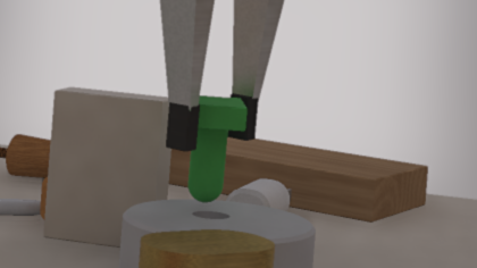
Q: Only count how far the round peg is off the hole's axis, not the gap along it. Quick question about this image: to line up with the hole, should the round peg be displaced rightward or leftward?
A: It should be displaced rightward.
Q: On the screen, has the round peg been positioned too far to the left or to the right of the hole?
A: It has been positioned too far to the left.
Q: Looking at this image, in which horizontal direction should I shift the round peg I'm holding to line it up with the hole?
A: To the right.
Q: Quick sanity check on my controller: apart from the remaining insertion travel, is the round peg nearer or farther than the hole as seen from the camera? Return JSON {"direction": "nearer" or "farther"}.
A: {"direction": "farther"}
